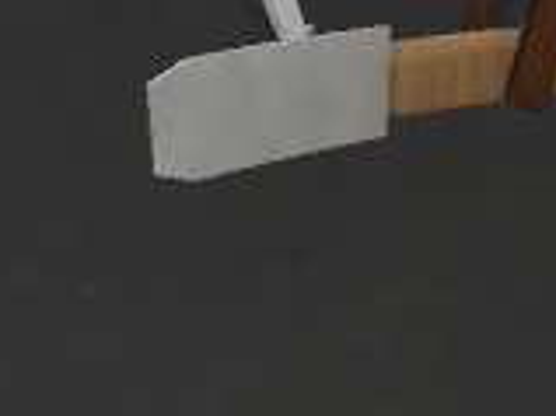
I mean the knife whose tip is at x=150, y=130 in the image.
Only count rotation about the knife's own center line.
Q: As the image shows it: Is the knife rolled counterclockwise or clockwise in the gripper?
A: Counterclockwise

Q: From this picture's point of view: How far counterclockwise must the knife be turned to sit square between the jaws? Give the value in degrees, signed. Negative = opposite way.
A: -9

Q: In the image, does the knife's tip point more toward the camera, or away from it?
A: Toward

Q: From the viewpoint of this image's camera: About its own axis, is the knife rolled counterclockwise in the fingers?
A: Yes
